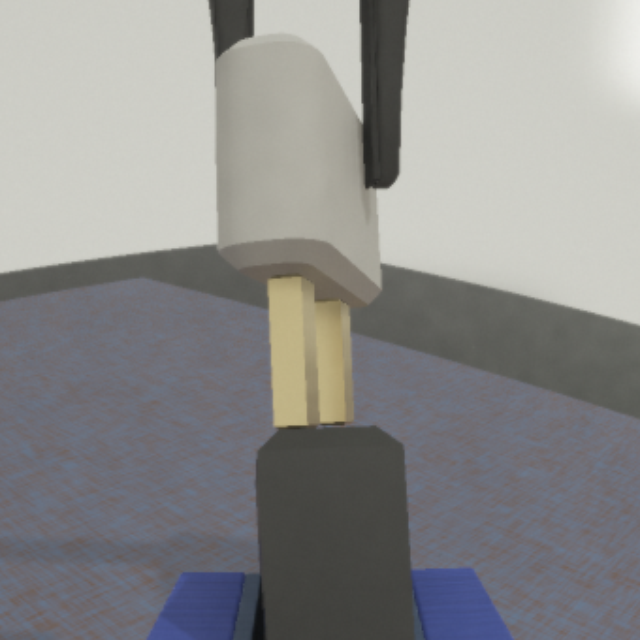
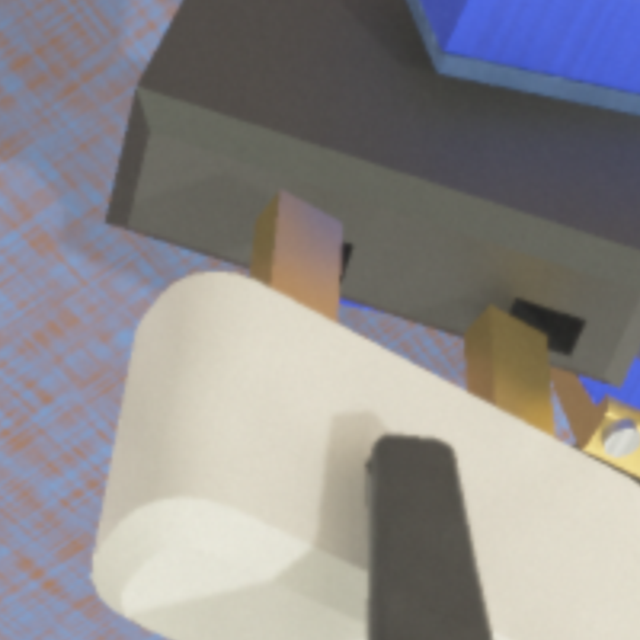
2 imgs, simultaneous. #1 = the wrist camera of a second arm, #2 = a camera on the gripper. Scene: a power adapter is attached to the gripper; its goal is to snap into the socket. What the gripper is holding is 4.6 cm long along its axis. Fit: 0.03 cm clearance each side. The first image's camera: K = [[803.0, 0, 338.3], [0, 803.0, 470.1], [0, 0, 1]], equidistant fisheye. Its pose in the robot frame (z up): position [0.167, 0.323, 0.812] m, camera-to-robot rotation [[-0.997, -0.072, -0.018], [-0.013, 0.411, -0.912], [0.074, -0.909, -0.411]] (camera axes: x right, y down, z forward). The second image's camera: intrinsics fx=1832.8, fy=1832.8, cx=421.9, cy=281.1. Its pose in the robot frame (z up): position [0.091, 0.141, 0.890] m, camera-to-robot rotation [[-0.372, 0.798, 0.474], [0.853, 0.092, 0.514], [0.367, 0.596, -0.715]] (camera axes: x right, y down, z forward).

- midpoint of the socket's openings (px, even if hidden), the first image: (300, 447)
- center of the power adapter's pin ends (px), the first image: (319, 427)
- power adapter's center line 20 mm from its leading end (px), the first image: (312, 278)
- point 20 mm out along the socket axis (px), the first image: (293, 298)
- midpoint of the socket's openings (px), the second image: (428, 290)
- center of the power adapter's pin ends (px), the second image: (404, 275)
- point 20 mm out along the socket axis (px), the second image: (395, 431)
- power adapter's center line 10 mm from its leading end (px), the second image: (404, 349)
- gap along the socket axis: 2.9 mm
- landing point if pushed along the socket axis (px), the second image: (409, 257)
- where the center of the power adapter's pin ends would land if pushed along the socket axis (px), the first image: (320, 448)

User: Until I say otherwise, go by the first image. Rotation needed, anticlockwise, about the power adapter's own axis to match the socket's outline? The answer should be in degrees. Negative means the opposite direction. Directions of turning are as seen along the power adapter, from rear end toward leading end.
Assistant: 18.7

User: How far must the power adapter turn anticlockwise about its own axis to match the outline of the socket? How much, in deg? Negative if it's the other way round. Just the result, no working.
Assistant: 18.7

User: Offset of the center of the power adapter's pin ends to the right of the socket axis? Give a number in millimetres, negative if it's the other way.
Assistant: 2.6

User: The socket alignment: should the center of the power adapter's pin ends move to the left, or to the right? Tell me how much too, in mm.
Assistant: 2.6 mm left

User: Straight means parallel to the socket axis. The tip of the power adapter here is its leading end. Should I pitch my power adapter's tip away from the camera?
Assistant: No.

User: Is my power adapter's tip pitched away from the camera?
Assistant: Yes.

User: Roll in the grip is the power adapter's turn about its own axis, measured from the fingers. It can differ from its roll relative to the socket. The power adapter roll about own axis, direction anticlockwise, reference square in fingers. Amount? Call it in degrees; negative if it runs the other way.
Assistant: -23.6

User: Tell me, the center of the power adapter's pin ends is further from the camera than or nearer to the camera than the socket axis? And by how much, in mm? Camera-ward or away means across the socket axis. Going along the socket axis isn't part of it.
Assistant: 2.8 mm further

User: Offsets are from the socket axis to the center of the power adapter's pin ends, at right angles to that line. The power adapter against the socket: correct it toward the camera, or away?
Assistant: toward the camera

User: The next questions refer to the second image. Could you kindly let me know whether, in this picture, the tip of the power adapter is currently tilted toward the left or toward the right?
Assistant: The tip is tilted toward the left.

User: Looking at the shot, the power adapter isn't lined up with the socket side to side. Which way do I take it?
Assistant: Right

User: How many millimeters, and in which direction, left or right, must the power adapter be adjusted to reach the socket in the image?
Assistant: 2.3 mm, right
